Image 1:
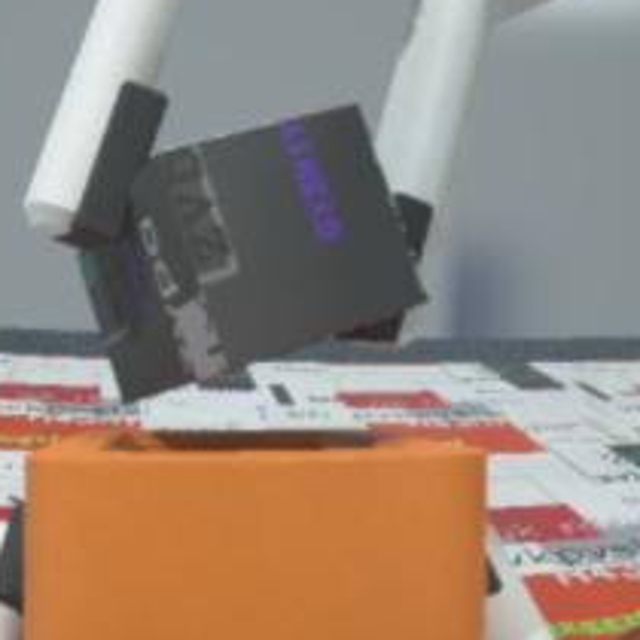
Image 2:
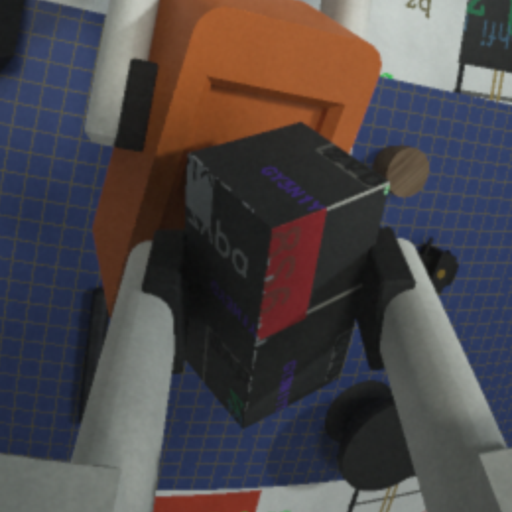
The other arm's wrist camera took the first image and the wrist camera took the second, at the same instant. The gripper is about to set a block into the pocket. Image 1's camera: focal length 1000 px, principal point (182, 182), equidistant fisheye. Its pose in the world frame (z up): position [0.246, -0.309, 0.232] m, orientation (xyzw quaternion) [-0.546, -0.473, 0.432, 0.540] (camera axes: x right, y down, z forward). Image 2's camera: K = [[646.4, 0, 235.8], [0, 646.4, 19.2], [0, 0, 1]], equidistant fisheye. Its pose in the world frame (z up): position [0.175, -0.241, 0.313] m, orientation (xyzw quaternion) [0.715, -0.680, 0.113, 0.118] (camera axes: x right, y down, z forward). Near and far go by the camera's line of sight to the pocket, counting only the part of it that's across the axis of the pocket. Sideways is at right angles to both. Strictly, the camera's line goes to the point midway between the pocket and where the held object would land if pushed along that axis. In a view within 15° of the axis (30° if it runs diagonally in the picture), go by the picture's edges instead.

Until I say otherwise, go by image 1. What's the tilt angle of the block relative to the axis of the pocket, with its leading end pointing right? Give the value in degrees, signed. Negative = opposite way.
18

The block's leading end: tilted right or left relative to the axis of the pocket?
right

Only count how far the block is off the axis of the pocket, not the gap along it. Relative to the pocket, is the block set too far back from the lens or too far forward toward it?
Too far back from the lens, 1.8 mm.

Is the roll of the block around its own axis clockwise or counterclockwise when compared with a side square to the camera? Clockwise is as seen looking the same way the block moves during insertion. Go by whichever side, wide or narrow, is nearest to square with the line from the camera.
counterclockwise

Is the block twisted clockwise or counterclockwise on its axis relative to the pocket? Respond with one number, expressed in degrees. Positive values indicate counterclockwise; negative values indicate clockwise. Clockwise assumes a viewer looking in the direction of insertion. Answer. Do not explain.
16

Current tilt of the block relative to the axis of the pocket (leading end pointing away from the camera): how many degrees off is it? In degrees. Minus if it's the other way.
1

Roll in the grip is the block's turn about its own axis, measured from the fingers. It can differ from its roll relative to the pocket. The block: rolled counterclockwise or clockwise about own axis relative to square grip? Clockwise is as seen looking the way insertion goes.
clockwise
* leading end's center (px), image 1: (254, 363)
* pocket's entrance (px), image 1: (237, 438)
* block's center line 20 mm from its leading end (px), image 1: (201, 206)
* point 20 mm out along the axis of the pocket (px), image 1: (236, 269)
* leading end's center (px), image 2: (236, 246)
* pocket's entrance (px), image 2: (235, 215)
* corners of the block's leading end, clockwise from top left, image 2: (187, 152), (300, 121), (272, 312), (179, 351)
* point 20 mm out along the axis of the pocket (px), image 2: (269, 275)
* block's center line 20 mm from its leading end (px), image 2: (304, 311)
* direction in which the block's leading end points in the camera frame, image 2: [-0.56, -0.32, 0.76]
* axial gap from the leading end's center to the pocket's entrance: 8.9 mm
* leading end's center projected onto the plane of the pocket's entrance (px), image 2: (223, 220)
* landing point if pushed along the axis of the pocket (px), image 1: (254, 437)

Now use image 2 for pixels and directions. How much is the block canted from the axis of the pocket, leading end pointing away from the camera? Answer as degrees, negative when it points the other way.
-12

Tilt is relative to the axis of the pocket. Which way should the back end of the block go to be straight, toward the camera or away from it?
Toward the camera, by 12°.
